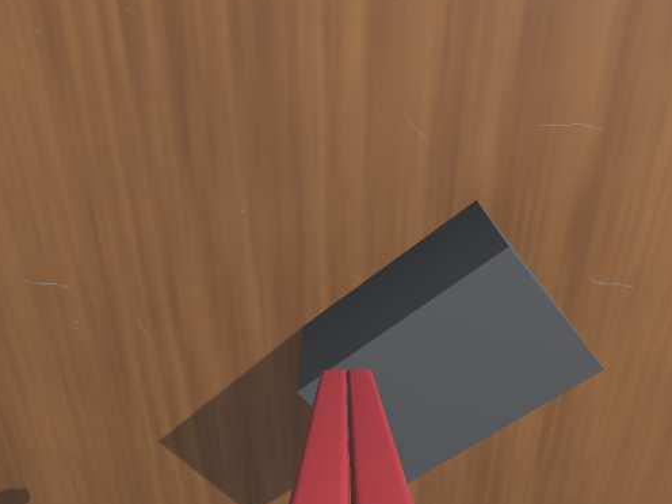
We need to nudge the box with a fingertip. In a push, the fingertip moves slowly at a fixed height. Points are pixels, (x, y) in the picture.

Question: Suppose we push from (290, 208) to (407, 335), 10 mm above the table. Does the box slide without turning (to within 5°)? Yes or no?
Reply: No
